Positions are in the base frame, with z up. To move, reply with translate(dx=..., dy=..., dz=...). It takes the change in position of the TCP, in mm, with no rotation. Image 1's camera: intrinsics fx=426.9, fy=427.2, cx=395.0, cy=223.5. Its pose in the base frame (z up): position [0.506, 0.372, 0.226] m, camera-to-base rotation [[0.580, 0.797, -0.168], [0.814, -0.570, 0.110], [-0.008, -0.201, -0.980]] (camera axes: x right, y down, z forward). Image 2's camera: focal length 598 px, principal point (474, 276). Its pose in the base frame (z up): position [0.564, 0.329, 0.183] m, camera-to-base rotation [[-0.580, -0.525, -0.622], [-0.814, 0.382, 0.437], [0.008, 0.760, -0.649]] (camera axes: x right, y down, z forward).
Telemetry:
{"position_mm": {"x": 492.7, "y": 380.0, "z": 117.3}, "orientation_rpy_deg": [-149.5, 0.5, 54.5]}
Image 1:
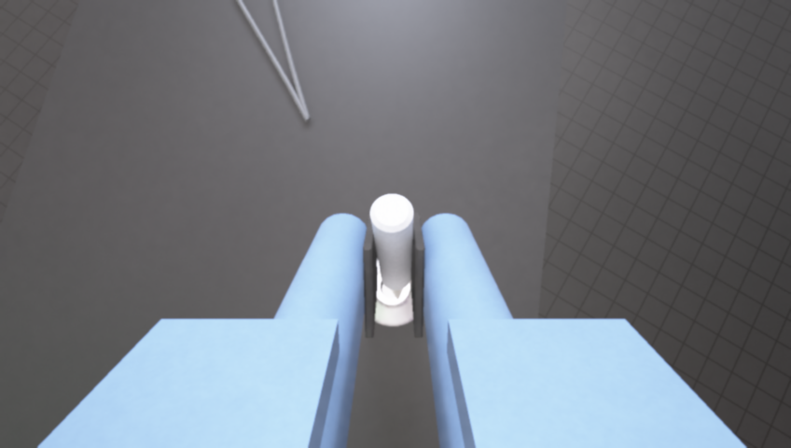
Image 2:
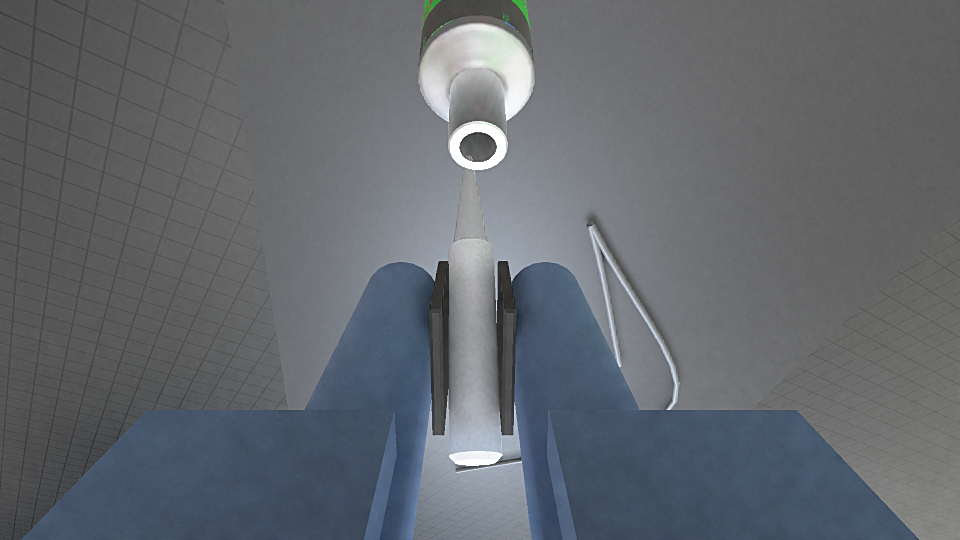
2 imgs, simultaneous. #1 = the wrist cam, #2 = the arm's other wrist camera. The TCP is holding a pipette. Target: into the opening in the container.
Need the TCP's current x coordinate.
492.7 mm
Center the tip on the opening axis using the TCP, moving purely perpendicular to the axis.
translate(dx=-4.6, dy=0.7, dz=0.0)
